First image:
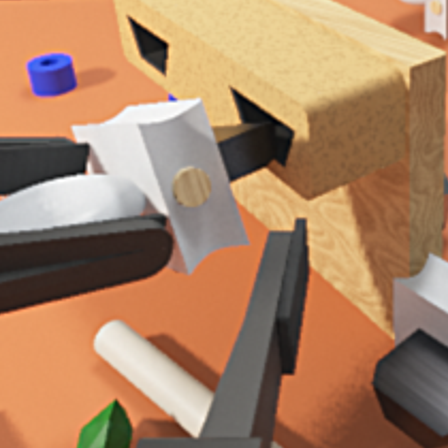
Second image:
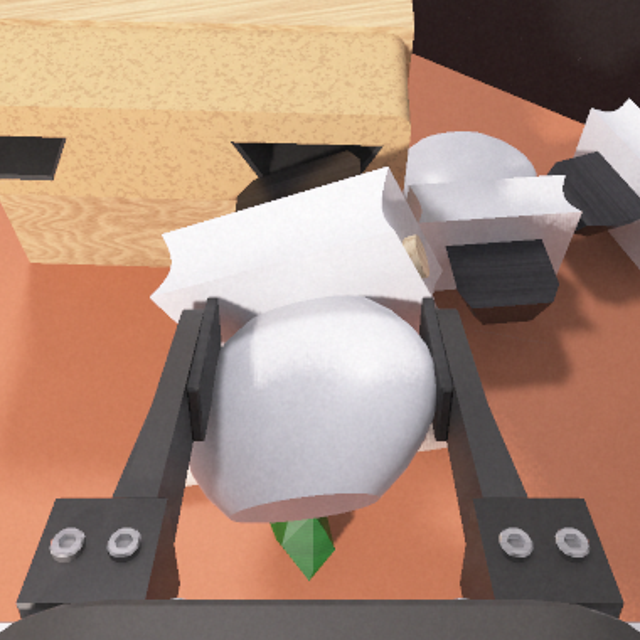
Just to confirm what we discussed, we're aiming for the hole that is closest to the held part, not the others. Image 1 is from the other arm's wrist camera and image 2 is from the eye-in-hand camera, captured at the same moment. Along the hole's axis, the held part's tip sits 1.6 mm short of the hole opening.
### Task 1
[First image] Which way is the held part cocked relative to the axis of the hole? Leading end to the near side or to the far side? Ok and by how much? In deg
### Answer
2 degrees to the far side
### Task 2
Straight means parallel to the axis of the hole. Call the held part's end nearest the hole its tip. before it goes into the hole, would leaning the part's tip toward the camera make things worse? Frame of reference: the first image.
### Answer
no
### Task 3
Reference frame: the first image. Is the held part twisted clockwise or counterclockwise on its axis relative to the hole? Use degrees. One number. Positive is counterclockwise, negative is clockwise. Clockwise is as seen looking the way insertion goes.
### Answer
+24
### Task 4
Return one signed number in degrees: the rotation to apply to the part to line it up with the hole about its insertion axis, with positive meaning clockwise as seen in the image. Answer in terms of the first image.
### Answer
24
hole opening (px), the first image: [262, 129]
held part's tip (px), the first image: [259, 139]
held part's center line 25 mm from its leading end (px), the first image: [187, 168]
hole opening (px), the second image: [307, 166]
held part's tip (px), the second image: [307, 178]
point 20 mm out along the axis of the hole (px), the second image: [303, 222]
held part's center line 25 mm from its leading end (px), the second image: [306, 249]
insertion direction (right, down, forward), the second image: [0.04, -0.72, 0.69]
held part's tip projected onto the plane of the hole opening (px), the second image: [308, 173]
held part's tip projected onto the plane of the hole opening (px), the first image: [263, 138]
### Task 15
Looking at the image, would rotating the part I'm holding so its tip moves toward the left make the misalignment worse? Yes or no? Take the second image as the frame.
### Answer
Yes
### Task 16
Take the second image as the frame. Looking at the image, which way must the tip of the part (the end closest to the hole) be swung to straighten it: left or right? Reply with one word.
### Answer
right
